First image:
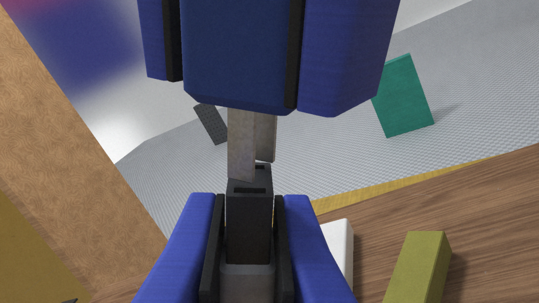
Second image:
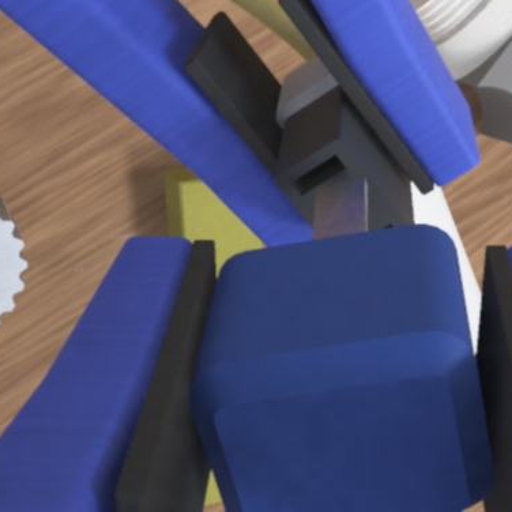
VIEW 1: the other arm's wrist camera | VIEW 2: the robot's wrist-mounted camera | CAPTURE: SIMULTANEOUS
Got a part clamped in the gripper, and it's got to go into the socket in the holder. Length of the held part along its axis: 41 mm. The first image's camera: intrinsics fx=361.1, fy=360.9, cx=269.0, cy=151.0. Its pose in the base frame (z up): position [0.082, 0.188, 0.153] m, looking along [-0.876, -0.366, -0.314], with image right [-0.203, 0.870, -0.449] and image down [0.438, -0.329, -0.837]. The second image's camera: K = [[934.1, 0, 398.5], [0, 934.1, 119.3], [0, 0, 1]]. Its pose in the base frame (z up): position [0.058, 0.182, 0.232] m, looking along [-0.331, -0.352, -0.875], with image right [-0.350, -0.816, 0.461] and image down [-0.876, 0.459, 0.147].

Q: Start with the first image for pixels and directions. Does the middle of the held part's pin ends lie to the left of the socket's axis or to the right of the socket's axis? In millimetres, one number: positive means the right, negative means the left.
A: 0.5

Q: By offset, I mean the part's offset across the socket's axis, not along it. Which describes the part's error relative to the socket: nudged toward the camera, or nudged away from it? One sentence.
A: It's nudged away from the camera.

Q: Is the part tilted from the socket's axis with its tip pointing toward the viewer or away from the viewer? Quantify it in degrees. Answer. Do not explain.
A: 0.0°

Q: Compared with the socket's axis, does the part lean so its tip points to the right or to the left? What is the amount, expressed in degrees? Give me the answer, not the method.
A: 0.0°

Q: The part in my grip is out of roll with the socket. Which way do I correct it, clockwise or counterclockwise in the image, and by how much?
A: Counterclockwise, by 24.6°.

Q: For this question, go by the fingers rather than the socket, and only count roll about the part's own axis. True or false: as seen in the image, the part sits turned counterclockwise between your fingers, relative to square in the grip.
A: True

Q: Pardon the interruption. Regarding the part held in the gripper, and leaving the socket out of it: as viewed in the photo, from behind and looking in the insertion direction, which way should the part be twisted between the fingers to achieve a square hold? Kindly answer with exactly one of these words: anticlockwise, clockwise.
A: clockwise

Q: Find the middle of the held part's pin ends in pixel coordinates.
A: (252, 169)

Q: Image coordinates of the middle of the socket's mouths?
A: (250, 177)

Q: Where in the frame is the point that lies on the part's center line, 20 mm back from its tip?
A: (254, 89)

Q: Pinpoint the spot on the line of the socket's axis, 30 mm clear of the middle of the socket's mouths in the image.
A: (253, 51)

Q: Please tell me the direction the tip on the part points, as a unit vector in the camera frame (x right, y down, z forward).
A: [-0.05, 0.92, 0.38]

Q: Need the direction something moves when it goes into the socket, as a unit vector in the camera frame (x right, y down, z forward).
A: [-0.05, 0.92, 0.38]

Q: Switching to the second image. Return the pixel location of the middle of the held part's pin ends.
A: (351, 226)

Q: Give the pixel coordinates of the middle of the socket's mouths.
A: (346, 210)

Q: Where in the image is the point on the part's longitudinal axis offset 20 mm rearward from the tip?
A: (349, 318)

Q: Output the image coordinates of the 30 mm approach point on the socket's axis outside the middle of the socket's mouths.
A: (341, 356)

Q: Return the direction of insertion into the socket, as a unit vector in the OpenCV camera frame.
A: [-0.03, -0.42, 0.91]

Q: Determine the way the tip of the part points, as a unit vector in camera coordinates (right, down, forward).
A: [-0.03, -0.42, 0.91]

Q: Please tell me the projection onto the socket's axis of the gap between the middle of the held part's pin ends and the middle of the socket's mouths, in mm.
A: 1.4

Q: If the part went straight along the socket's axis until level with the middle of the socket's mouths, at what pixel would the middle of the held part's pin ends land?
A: (351, 221)

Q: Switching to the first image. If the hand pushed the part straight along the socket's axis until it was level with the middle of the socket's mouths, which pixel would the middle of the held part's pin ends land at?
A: (252, 174)
